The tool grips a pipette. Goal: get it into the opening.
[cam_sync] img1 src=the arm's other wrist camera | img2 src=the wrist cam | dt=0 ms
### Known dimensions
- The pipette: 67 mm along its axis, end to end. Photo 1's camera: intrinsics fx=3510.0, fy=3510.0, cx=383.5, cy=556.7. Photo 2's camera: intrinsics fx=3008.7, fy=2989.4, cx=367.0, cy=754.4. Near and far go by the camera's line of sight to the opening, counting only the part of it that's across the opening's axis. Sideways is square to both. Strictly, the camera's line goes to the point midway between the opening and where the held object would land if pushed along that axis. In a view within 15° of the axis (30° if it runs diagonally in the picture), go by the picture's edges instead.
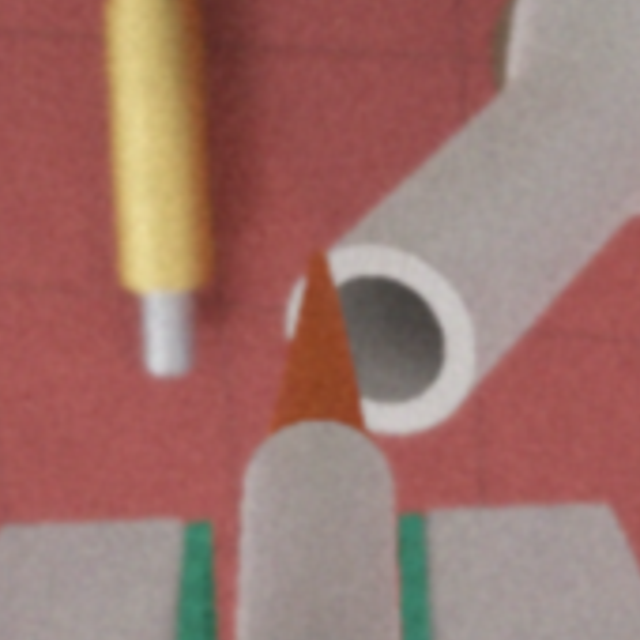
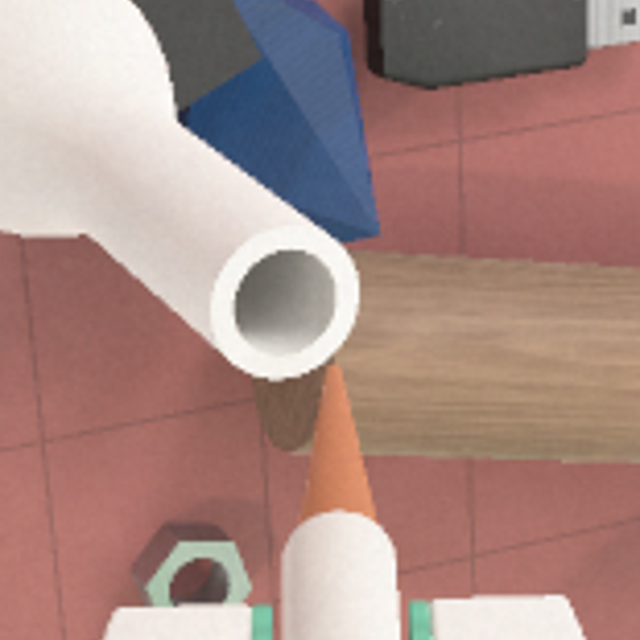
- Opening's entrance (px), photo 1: [380, 340]
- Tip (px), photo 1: [319, 259]
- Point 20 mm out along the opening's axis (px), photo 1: [226, 495]
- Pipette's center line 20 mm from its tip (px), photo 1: [318, 409]
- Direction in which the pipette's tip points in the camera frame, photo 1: [-0.02, -0.42, 0.91]
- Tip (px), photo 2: [333, 371]
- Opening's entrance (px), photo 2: [285, 303]
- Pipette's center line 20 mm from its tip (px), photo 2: [337, 497]
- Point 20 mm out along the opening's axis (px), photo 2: [411, 405]
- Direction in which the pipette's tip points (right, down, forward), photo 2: [-0.02, -0.49, 0.87]
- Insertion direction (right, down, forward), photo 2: [-0.39, -0.43, 0.81]
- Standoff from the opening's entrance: 0.0015 m
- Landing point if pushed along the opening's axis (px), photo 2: [324, 364]
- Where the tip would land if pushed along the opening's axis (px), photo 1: [330, 249]
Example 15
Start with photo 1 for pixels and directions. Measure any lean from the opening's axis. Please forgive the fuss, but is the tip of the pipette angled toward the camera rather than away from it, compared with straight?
No
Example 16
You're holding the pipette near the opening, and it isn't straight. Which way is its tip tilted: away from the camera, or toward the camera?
away
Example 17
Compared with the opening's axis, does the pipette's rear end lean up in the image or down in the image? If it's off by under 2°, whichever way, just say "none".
Down
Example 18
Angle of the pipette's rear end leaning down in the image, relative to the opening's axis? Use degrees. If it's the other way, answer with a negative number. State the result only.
15
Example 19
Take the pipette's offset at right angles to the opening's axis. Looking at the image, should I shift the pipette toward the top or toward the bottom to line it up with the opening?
Shift it toward the bottom of the image.
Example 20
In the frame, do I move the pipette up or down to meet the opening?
down
